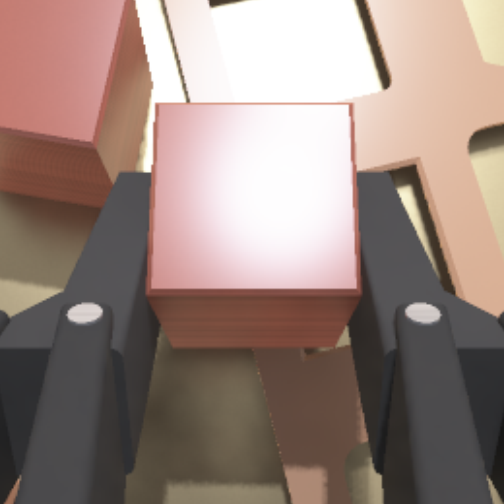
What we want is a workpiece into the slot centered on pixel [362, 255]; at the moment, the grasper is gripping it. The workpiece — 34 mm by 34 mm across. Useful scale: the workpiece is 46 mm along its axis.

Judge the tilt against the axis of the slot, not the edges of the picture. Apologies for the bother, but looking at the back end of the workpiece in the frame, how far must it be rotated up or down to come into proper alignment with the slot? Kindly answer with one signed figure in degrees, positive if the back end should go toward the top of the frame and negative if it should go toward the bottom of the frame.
-4.7°
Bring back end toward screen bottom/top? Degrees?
Toward screen bottom, 4.7°
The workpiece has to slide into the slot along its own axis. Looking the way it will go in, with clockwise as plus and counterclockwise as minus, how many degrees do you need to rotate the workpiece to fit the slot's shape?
-14.5°
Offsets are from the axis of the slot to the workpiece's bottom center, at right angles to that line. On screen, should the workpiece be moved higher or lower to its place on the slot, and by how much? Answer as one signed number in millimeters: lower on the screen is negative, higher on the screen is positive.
+6 mm
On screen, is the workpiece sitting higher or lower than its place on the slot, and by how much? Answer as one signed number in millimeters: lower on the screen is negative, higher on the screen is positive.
-6 mm
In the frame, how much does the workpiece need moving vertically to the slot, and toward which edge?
6 mm, toward the top edge
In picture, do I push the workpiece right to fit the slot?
Yes
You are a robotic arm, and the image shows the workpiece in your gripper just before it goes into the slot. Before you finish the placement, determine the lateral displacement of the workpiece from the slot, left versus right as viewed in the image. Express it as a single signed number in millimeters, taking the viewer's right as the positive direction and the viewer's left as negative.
-26 mm
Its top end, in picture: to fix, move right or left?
right
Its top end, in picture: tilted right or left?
left
